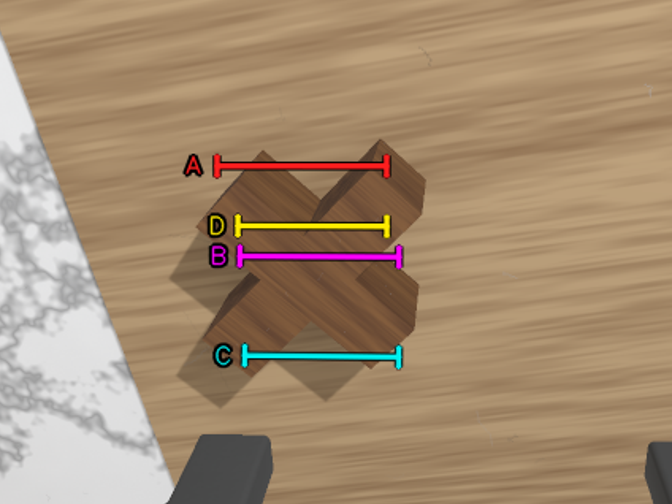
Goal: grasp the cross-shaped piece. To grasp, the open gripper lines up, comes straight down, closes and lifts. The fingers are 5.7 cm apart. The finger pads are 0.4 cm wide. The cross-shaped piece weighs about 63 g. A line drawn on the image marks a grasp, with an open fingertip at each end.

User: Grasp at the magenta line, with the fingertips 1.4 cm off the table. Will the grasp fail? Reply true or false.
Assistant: false
